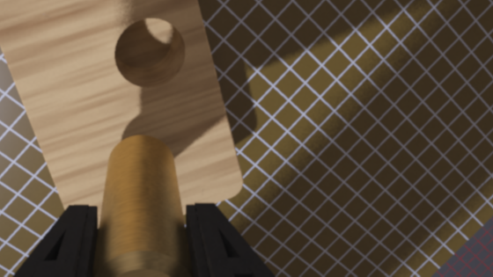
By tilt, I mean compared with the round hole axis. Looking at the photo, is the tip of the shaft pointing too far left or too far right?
It's pointing too far right.
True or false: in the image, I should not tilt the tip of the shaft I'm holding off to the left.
False
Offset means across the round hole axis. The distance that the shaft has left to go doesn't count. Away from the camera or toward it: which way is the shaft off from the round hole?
away
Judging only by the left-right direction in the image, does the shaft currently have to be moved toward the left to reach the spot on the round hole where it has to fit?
No
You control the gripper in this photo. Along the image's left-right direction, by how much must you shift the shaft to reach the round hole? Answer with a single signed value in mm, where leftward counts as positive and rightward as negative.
-14 mm
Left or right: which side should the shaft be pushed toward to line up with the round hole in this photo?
right
